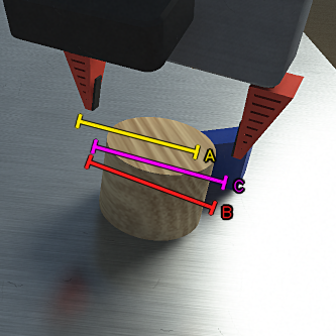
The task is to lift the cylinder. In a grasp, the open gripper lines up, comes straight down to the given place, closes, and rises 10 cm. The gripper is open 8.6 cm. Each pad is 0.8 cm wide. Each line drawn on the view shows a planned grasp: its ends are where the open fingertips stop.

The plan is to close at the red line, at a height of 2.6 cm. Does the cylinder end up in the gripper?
Yes.
